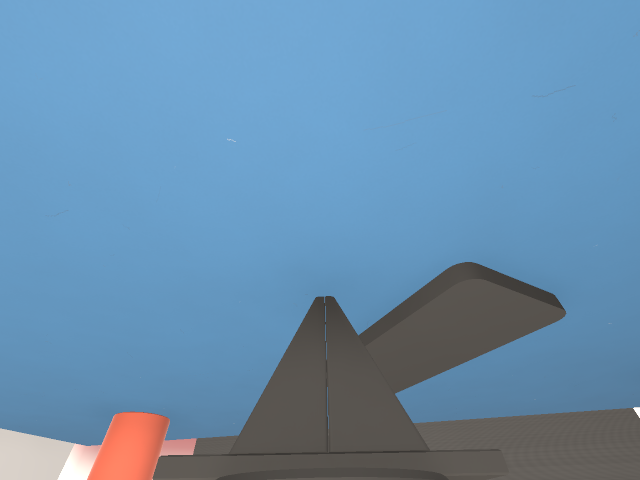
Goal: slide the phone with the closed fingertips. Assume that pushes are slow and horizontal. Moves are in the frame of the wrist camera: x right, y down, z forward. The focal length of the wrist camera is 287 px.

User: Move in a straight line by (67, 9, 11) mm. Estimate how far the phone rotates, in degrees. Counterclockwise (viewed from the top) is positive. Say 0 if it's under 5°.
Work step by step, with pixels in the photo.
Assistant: The push goes from (324, 299) to (456, 313).
In the photo, it goes mostly right.
The center of mass is at (413, 349).
The push's line passes above the center of mass.
Pushing right, above the center of mass, turns it clockwise.
Answer: -20

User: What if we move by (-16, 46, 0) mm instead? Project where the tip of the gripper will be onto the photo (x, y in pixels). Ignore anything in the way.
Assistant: (290, 397)
